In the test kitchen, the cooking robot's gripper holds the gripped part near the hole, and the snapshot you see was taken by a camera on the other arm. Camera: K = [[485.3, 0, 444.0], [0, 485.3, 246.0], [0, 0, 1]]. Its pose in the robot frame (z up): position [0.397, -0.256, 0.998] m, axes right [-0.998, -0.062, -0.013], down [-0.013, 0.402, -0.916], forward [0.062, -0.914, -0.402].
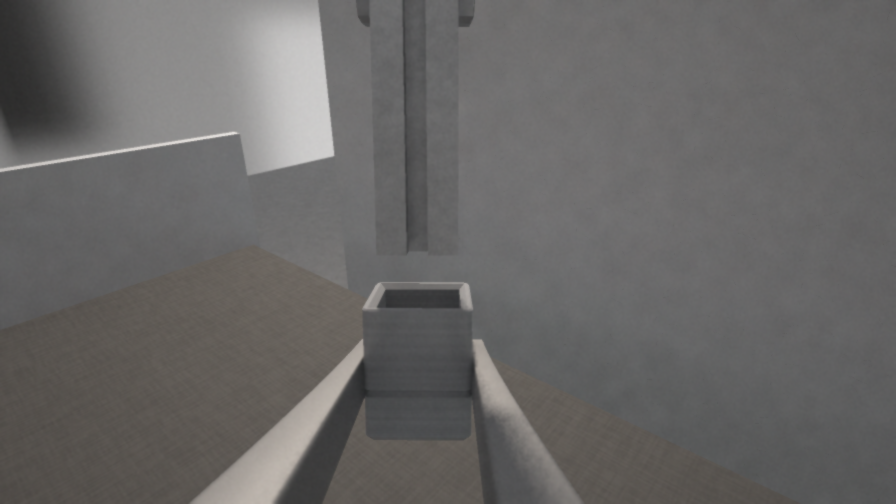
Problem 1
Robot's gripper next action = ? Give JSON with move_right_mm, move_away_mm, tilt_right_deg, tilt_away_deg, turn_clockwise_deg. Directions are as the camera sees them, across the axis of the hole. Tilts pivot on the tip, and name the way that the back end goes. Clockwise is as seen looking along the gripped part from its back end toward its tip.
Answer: {"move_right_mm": 0.1, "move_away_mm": 0.4, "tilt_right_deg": 0, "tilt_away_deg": 0, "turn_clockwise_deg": 0}
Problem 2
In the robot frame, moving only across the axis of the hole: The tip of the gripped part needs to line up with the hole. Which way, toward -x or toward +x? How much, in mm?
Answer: 0.0 mm
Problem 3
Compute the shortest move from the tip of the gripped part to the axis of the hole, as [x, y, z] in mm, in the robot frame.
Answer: [0.0, -0.4, -0.1]
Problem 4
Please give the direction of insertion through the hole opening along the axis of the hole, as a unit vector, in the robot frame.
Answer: [0.00, 0.24, -0.97]
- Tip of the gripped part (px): (419, 248)
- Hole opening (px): (420, 294)
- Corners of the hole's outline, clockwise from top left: (385, 284), (459, 284), (461, 306), (374, 306)
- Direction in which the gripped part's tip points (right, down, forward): [0.00, 0.98, 0.17]
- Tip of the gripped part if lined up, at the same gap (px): (419, 247)
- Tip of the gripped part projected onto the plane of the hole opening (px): (419, 295)
